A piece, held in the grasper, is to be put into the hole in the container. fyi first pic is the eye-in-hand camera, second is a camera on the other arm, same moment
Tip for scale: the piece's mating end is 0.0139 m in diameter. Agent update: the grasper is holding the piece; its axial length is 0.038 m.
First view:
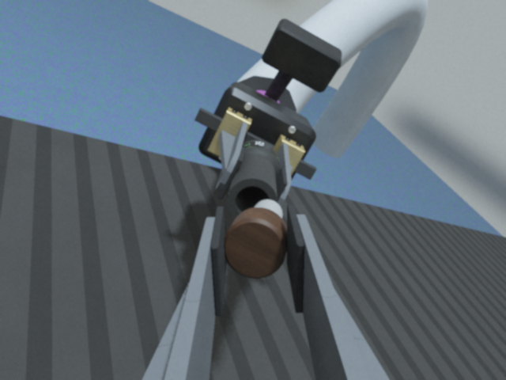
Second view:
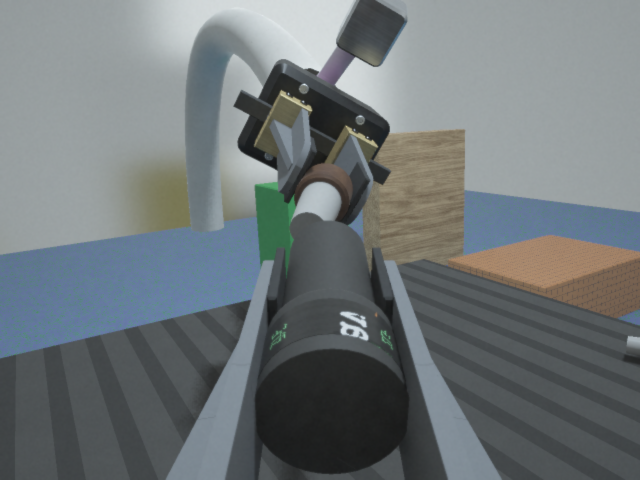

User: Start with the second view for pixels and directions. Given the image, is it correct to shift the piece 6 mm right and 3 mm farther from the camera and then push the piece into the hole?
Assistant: Not yet. Swing the piece's tail end 9 degrees left and 3 degrees farther from the camera, pivoting on its leading end. Then make that move, and slide it straight in.
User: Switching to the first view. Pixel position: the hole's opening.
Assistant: [252, 202]
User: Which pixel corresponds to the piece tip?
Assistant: [267, 213]
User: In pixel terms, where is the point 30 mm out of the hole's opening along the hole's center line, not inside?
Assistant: [249, 233]
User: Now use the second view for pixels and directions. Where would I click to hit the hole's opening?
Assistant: [327, 255]
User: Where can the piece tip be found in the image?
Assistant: [308, 229]
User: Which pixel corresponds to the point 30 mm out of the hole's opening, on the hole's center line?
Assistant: [326, 218]
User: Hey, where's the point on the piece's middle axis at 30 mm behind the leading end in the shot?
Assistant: [323, 195]
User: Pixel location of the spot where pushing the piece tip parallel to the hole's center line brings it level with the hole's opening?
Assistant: [307, 246]
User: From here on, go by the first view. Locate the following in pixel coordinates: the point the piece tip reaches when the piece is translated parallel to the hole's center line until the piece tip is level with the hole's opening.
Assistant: [267, 202]
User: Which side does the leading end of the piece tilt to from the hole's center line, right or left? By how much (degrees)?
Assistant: right, 7 degrees
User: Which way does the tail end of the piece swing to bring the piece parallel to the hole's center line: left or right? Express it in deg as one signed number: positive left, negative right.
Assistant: -7
